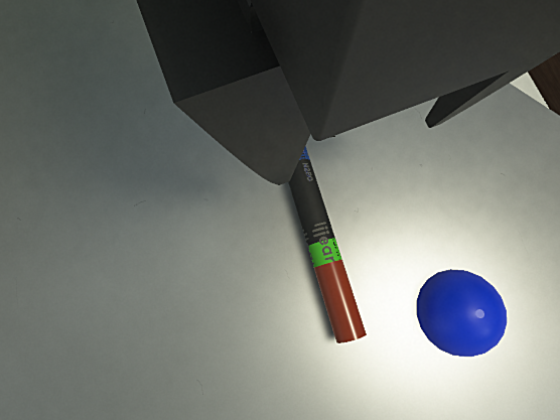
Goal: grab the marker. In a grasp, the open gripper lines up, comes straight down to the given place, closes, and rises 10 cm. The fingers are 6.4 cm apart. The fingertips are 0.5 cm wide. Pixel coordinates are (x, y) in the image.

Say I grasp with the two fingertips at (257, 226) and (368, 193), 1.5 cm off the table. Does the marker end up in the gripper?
No
